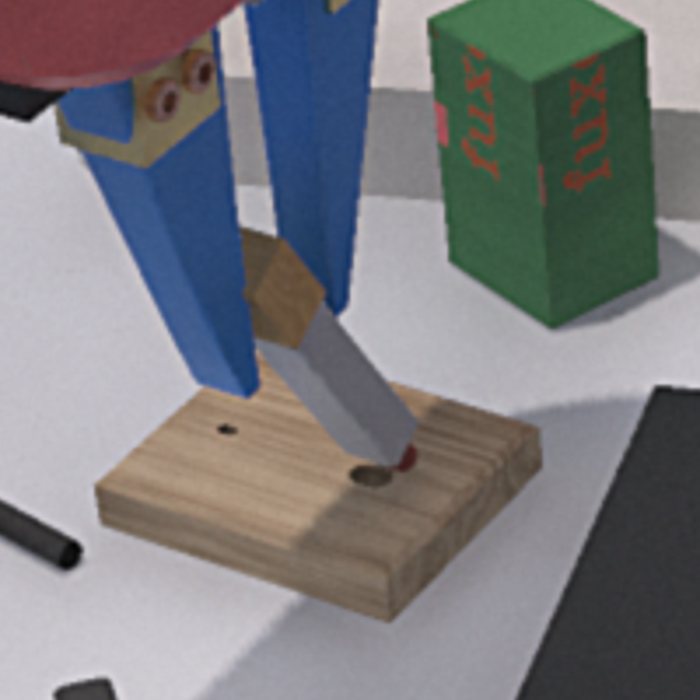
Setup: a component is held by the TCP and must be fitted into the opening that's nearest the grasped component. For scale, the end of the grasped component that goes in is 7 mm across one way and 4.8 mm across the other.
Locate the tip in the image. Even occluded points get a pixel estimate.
[398, 456]
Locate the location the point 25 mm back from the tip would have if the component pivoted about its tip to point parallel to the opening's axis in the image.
[384, 322]
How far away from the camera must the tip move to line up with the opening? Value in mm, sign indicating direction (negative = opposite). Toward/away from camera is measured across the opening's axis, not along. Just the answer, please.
+3
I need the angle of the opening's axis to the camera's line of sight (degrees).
53.9
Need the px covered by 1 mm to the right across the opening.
6.4
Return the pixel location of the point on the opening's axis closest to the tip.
[367, 447]
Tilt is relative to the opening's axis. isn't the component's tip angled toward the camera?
no
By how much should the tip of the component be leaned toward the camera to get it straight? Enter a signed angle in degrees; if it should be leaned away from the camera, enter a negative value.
25.8°
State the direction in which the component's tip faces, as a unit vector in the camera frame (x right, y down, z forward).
[0.34, 0.40, 0.85]
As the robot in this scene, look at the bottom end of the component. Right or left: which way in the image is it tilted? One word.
right
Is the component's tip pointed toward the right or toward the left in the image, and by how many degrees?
Toward the right, 17.7°
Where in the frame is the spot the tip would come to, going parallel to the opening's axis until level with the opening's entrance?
[401, 484]
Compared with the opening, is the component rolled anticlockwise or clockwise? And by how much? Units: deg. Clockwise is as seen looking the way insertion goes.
Can't tell exactly from this view: probably between 26.0° clockwise and 6.0° anticlockwise. A closer look or another angle would help.
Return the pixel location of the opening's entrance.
[370, 475]
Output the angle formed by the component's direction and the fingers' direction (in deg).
30.8
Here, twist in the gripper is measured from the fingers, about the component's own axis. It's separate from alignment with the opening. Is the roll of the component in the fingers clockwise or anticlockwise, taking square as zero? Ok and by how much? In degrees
Unclear from this view: probably between 7.0° clockwise and 24.0° anticlockwise. A closer look or another angle would help.
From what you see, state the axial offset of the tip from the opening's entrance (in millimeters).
5
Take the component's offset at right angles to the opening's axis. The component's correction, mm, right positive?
-5 mm
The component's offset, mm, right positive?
5 mm
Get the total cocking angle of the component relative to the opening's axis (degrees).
30.9
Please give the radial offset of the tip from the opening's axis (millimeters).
6
